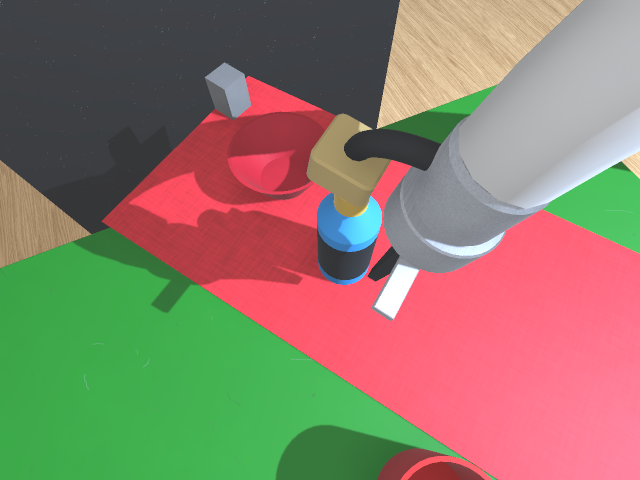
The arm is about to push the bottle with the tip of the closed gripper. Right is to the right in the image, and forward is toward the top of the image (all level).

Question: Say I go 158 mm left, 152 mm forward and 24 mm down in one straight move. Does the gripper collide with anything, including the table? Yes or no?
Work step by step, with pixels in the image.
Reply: Path of the gripper's tip: (373, 275) to (221, 156)
Height above the table: 70 mm to 46 mm
After 16 mm, a finger hits the bottle at (357, 257).
Answer: Yes
